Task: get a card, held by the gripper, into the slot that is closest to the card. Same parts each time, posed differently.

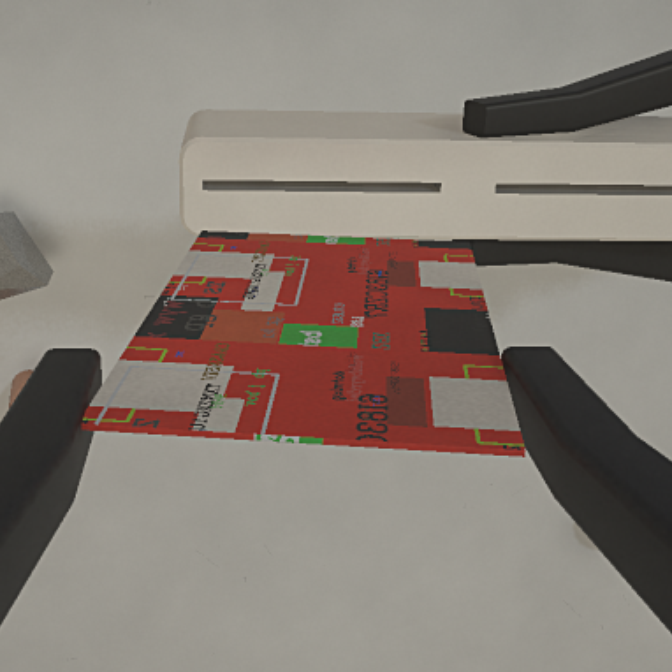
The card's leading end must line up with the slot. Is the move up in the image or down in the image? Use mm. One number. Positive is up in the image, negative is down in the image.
2.8
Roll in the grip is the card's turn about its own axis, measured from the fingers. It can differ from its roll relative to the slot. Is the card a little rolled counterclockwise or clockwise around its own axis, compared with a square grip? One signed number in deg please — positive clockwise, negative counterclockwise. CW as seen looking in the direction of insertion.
0.0
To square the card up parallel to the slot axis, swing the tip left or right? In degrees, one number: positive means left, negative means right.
8.4
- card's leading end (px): [334, 238]
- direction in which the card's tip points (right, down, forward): [0.10, -0.36, 0.93]

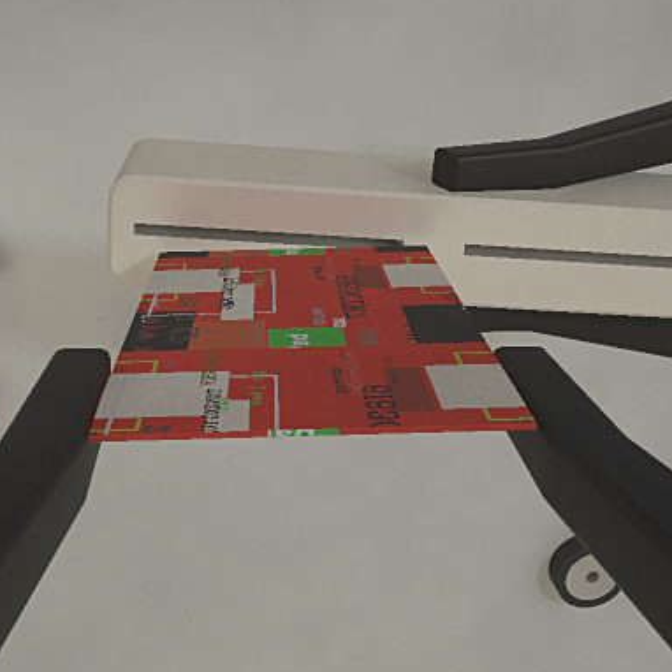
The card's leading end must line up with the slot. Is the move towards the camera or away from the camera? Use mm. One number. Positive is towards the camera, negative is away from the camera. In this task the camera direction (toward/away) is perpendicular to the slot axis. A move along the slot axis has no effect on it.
2.6
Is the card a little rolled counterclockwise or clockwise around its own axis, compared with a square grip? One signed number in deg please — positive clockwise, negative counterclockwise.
-2.0
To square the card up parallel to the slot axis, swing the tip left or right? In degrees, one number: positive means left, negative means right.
1.4
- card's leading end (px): [293, 250]
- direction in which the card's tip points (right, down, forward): [-0.02, -0.32, 0.95]

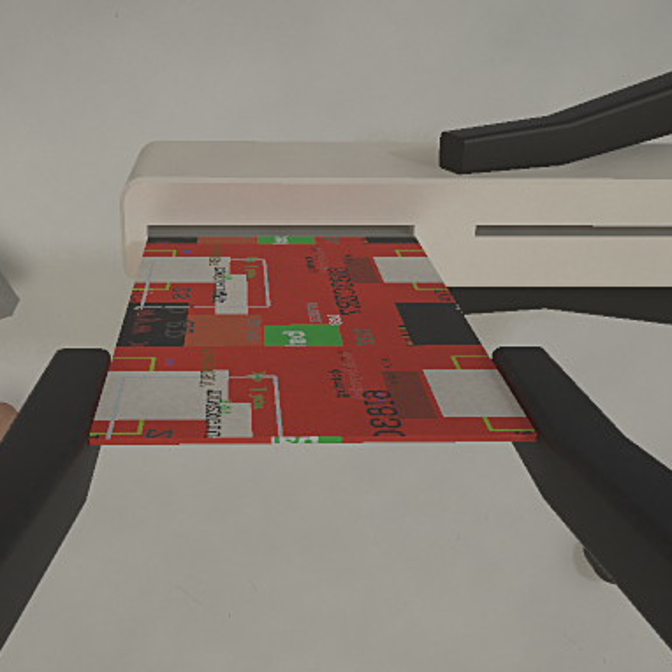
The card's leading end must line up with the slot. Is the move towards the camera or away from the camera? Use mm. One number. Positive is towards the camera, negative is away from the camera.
0.0
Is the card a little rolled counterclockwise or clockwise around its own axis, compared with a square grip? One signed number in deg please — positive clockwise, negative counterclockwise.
0.0
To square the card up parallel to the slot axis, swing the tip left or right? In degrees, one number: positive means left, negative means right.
0.0
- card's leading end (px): [282, 238]
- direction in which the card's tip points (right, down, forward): [-0.05, -0.36, 0.93]
